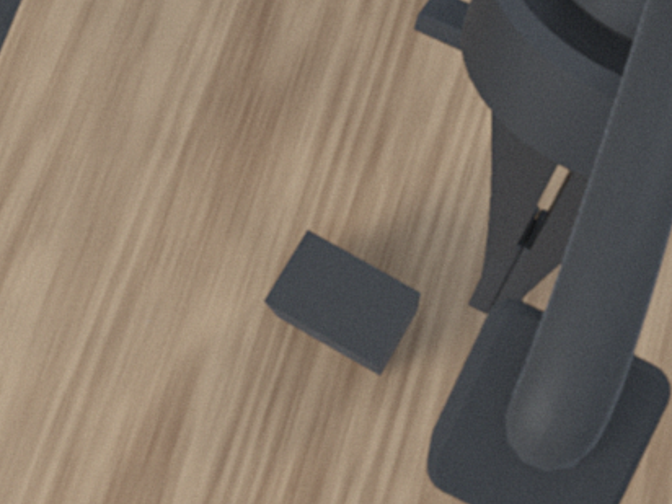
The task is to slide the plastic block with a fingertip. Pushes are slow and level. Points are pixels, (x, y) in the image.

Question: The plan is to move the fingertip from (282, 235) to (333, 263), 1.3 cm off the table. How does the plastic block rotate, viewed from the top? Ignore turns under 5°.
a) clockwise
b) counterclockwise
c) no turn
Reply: a

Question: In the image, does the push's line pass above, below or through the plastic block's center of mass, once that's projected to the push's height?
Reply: Above it

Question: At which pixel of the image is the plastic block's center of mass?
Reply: (345, 305)
